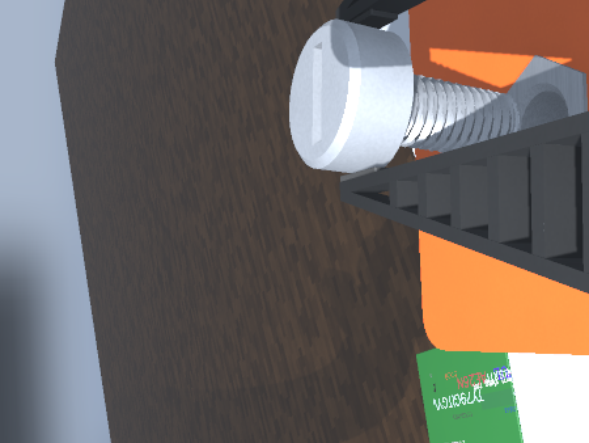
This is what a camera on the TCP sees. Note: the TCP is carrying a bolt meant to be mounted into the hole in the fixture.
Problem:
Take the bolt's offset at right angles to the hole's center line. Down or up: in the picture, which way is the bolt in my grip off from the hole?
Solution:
down

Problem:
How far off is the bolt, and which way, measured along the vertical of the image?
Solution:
1.1 mm toward the bottom

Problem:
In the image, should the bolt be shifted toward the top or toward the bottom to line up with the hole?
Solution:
Toward the top

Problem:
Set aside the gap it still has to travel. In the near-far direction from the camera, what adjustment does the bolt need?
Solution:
Move it nearer the camera.

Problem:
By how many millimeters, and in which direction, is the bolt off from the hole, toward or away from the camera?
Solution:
5.8 mm away from the camera

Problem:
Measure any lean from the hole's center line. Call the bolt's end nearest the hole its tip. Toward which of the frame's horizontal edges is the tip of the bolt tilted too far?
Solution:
Toward the bottom edge
